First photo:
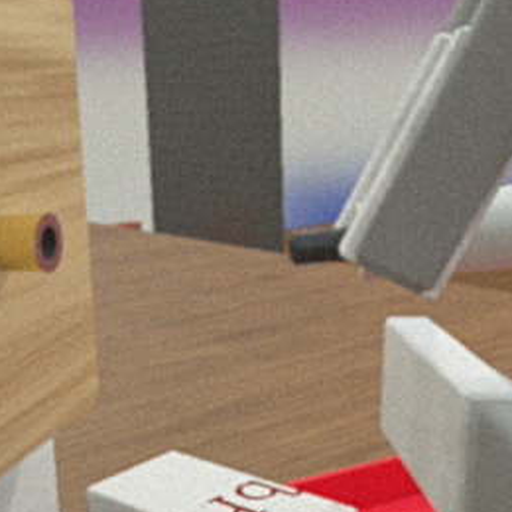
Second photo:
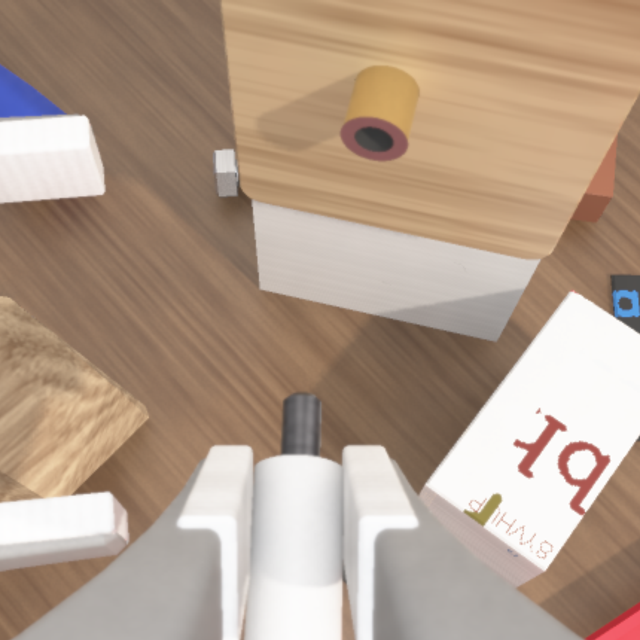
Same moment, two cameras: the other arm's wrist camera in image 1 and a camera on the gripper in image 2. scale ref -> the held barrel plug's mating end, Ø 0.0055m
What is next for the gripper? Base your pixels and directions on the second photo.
Tilt the held barrel plug's rear end 11.1° to the left and 5.7° away from the viewer, pivoting on its tip. Shift the held barrel plug 0.8 mm to the right. Then slide it straight in.
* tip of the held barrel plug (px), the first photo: (288, 249)
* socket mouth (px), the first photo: (48, 243)
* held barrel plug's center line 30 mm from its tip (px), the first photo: (484, 229)
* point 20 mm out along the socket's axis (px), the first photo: (154, 244)
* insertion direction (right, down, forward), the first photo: [-0.94, -0.04, 0.34]
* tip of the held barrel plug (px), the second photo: (302, 397)
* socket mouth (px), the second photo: (374, 139)
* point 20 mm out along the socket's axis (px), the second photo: (345, 253)
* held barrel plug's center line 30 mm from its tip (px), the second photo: (293, 609)
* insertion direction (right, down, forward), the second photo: [0.24, -0.93, 0.27]
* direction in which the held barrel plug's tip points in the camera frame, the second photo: [0.04, -0.93, 0.36]
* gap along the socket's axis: 43.3 mm
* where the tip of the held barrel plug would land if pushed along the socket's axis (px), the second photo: (368, 140)
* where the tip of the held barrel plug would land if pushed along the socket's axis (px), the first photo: (46, 246)

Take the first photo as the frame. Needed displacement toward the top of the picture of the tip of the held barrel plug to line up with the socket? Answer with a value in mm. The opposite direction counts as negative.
0.5
